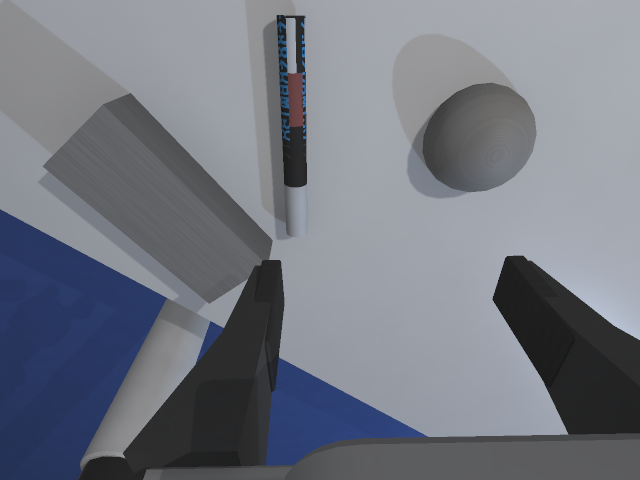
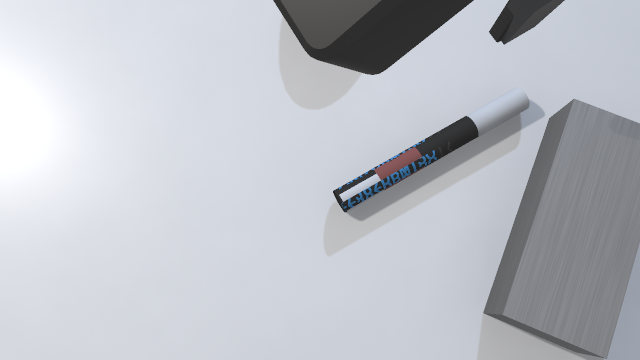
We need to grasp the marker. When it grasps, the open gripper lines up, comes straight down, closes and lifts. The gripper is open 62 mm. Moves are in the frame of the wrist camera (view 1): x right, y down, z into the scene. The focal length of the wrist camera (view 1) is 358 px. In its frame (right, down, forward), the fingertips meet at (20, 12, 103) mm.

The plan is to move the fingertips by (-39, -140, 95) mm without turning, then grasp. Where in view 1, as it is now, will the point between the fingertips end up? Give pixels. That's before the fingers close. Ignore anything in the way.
(285, 8)

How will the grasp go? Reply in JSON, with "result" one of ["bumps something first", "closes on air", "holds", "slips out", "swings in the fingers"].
{"result": "holds"}

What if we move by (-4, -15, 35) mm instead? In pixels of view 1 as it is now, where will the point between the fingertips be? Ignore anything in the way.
(362, 230)

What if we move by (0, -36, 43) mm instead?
(369, 179)

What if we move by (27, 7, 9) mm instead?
(472, 298)

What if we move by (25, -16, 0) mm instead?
(475, 225)
